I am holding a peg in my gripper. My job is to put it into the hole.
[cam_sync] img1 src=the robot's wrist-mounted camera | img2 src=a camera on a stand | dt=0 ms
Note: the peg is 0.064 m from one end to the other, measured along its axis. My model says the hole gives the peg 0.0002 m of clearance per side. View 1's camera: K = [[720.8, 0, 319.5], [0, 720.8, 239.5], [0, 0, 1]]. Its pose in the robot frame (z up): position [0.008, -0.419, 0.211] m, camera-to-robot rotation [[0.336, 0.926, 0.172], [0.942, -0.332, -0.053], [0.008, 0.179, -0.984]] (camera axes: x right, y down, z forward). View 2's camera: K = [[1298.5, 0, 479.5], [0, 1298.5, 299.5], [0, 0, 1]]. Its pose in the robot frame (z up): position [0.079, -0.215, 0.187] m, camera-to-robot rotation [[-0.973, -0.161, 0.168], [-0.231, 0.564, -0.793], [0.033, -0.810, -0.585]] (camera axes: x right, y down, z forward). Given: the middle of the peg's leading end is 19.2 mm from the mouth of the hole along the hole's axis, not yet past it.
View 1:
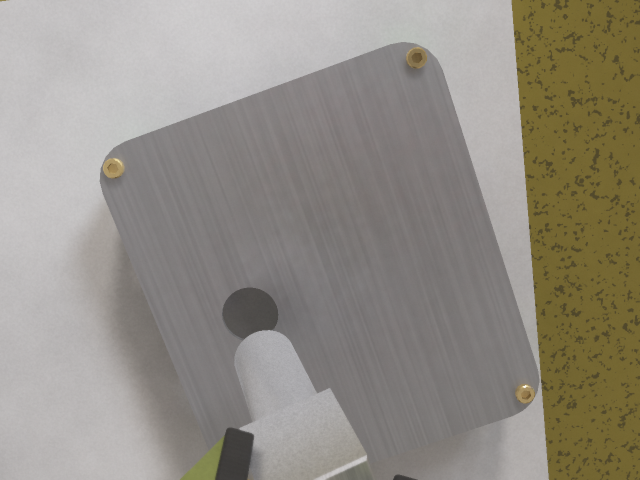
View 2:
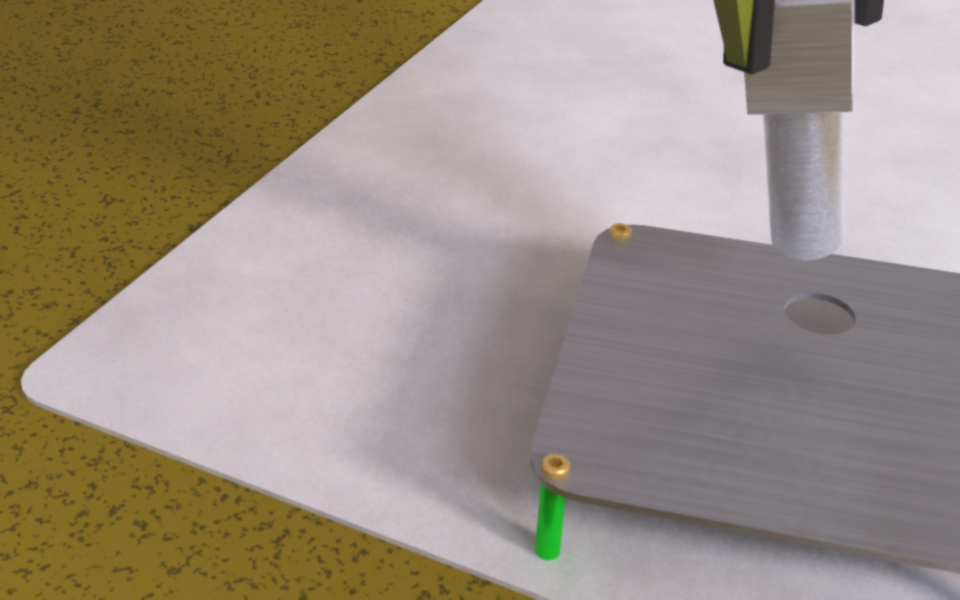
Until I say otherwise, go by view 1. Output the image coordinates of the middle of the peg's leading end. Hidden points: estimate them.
(263,354)
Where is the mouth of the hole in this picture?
(250,314)
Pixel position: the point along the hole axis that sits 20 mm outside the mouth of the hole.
(243,337)
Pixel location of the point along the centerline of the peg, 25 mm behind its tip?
(284,405)
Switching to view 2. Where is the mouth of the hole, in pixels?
(820,313)
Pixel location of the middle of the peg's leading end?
(807,242)
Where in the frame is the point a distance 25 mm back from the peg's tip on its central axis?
(804,148)
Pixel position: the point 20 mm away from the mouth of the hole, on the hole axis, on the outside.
(837,236)
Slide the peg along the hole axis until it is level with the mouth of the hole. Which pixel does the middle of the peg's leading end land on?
(791,316)
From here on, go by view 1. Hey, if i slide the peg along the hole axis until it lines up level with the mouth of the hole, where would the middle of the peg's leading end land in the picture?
(268,331)
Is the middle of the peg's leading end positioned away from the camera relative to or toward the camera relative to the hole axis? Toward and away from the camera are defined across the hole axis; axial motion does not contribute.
Away
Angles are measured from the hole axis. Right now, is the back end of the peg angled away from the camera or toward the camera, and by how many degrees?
Away from the camera, 3 degrees
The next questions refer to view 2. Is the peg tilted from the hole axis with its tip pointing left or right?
Right
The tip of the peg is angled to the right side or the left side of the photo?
It is angled to the right side.
